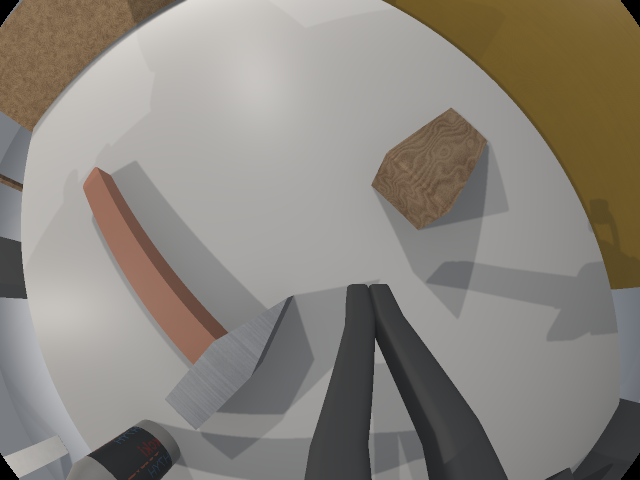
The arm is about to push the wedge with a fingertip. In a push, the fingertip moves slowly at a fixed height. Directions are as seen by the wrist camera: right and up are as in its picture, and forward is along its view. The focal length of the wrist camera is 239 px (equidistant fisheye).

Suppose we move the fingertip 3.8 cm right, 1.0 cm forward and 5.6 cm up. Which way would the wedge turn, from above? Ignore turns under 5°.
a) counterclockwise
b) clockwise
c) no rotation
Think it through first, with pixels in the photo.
The push goes from (367, 295) to (429, 185).
In the photo, it goes mostly up.
The center of mass is at (435, 162). Projected to the push's height, it's at (446, 150).
The push's line passes through the center of mass.
Pushing up, through the center of mass, slides it with almost no turn.
Answer: c

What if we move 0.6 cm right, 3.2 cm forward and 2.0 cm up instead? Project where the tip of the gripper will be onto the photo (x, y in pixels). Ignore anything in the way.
(366, 250)

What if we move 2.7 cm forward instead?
(358, 284)

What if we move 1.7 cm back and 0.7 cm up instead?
(377, 288)

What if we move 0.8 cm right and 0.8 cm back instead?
(388, 298)

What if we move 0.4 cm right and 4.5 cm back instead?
(406, 326)

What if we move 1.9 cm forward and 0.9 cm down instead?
(360, 303)
